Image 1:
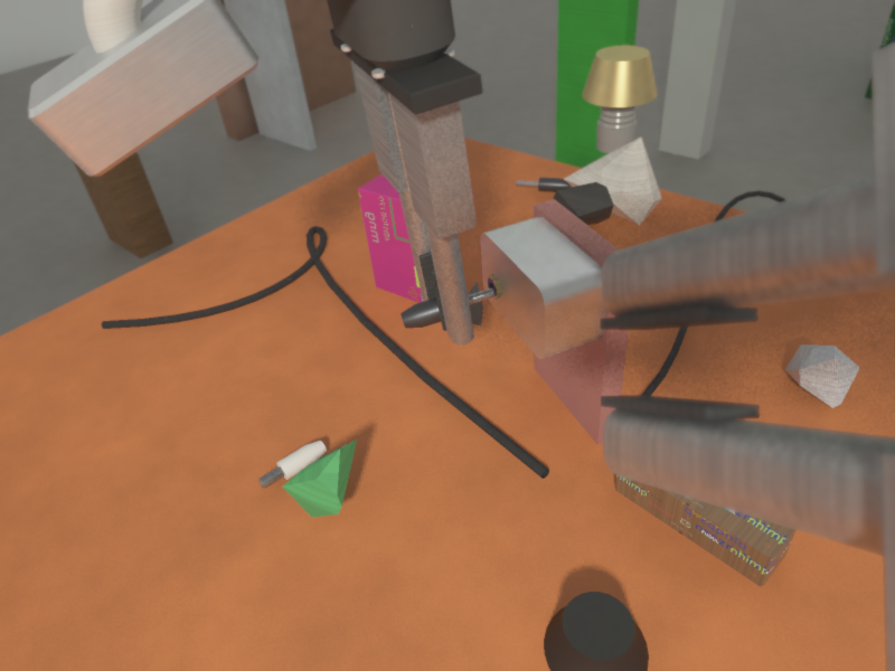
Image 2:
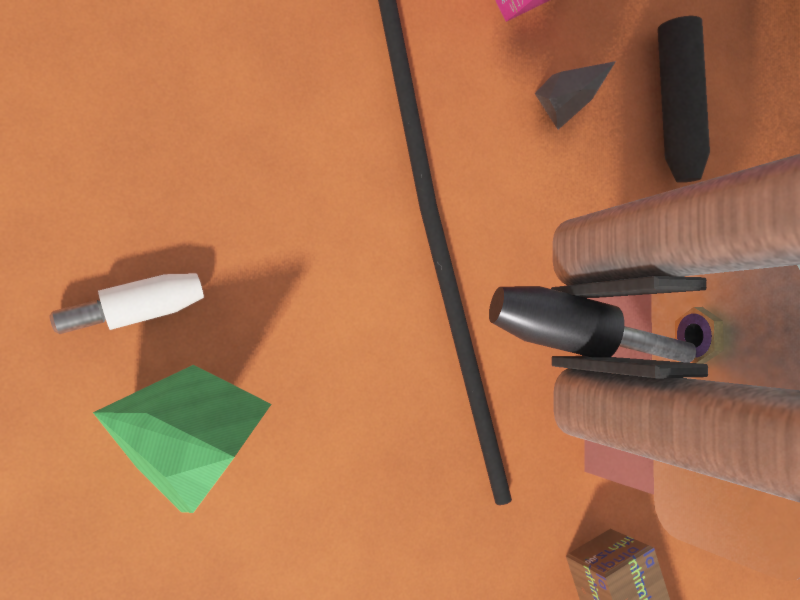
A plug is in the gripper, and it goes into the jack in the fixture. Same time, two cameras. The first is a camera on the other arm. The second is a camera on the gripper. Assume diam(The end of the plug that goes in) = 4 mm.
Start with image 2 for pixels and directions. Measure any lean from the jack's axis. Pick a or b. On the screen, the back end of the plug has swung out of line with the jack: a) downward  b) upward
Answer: b
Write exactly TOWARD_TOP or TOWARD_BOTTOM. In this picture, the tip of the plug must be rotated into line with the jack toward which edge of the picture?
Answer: TOWARD_TOP
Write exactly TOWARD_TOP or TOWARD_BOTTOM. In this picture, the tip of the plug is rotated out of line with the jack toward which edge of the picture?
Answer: TOWARD_BOTTOM
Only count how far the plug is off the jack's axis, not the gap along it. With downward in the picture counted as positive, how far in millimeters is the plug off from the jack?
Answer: +4 mm
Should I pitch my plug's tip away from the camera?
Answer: Yes.
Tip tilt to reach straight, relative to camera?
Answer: 9° away from the camera.
